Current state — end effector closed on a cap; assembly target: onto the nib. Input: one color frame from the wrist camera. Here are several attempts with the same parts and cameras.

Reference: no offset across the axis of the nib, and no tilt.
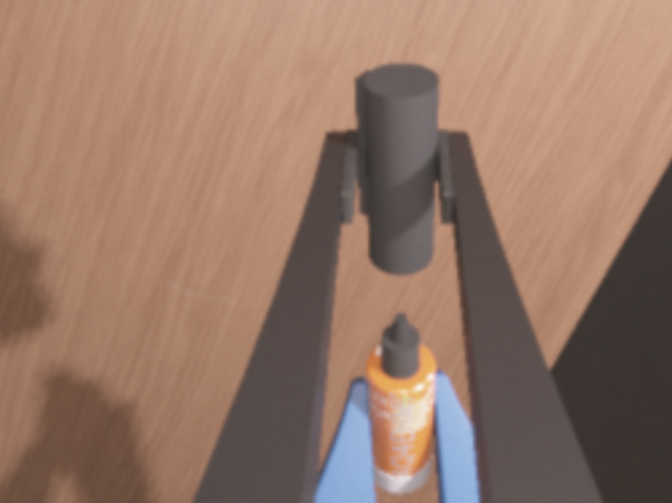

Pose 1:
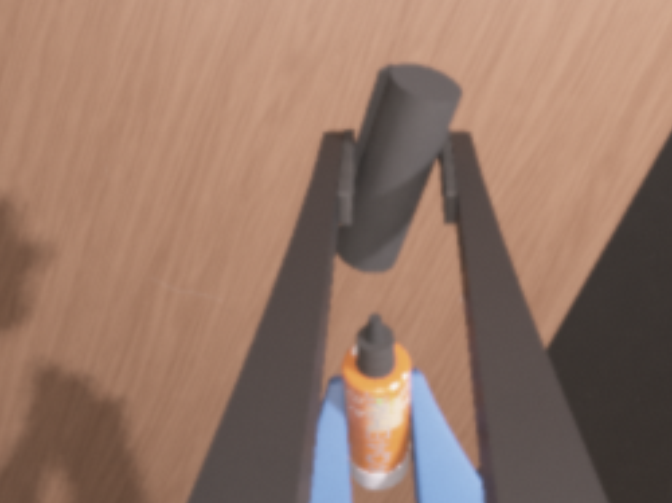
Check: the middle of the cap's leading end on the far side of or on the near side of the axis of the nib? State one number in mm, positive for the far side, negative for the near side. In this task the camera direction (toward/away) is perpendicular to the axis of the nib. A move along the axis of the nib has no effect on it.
-2

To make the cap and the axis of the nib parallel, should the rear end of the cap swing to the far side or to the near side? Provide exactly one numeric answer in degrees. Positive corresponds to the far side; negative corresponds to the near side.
-1

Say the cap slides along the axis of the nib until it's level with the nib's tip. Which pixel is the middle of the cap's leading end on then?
(367, 323)

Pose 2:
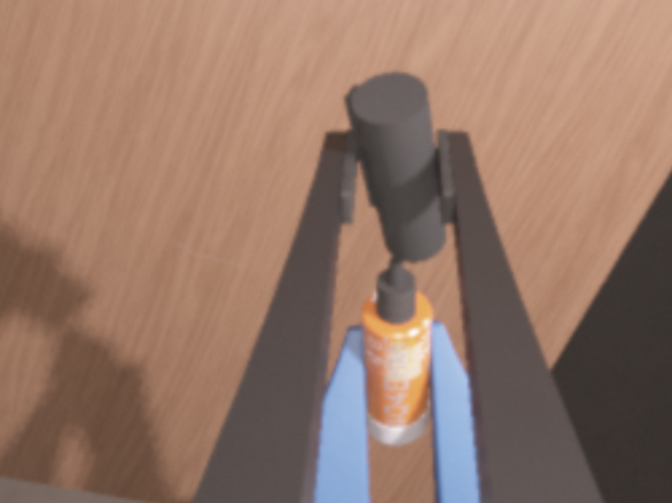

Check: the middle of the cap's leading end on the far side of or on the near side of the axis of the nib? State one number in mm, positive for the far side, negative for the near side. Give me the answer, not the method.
0

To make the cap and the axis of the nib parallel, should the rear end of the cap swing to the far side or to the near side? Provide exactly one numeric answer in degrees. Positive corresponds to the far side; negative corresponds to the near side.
13

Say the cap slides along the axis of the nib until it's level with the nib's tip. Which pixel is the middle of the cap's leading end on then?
(415, 258)

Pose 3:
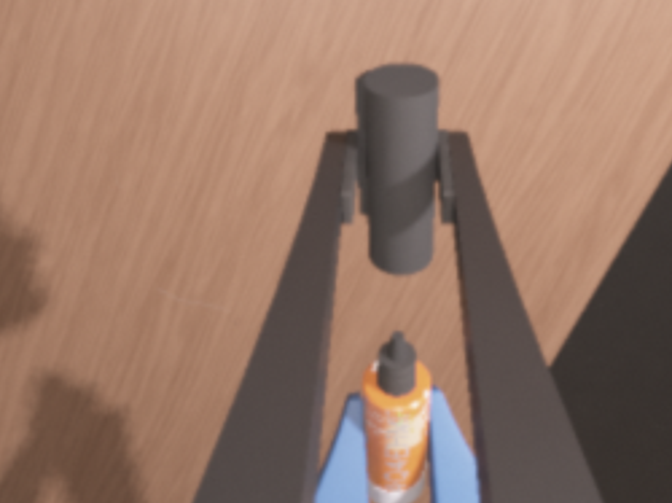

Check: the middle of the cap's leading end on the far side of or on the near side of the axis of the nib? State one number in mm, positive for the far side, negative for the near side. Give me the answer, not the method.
2

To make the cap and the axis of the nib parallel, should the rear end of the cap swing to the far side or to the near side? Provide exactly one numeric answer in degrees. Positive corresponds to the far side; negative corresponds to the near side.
0

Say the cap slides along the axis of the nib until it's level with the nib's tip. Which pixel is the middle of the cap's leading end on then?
(398, 330)

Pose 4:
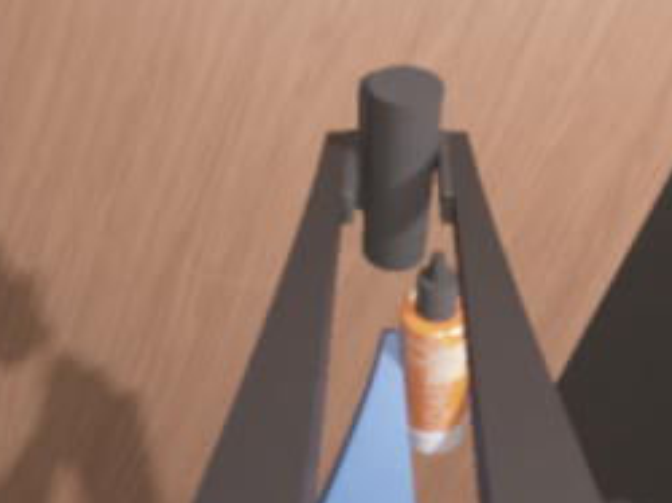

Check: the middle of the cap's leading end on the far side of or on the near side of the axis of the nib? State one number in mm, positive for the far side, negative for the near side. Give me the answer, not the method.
0

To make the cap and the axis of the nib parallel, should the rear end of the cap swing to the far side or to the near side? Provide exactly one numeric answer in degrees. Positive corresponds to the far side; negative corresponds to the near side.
6

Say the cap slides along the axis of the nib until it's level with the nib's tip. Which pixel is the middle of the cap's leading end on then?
(393, 253)
